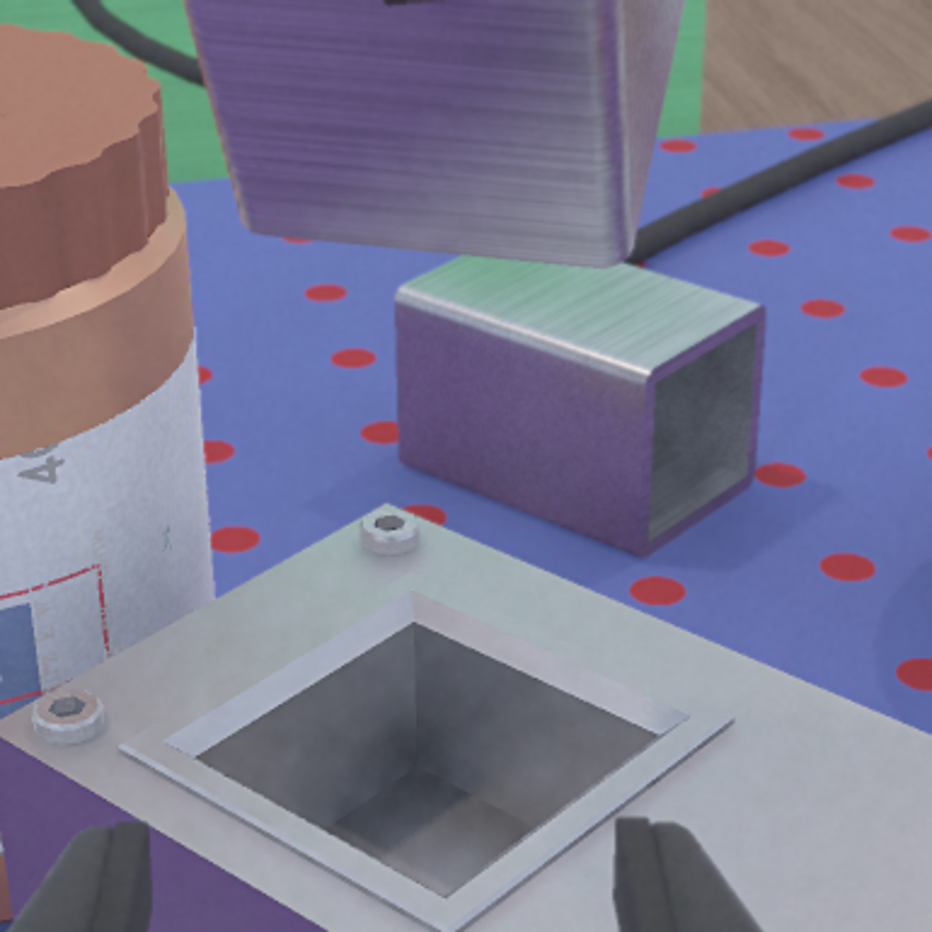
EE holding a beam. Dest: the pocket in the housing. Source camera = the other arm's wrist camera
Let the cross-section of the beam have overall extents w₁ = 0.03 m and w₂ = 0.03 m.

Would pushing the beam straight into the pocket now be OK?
No. Swing the beam's rear end 5° right and 27° away from the camera, pivoting on its tip. Twist it 28° clockwise, as seen from its rear end. Shift the beam 4.0 mm left. Then guide it straight in.
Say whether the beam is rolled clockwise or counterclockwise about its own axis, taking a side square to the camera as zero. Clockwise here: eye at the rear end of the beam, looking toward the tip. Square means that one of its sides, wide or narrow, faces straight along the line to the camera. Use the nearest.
Clockwise
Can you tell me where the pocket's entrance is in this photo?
(427, 728)
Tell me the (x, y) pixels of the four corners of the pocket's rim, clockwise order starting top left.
(192, 739), (413, 604), (660, 717), (443, 877)
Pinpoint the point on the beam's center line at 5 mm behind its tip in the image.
(461, 55)
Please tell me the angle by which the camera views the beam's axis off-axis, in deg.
44°
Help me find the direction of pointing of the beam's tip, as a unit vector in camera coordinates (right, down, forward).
[0.12, 0.52, 0.85]
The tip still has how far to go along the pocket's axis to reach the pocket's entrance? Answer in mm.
59.5 mm
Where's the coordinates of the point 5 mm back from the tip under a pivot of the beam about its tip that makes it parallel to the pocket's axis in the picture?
(467, 37)
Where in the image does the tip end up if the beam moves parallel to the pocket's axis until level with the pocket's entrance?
(470, 731)
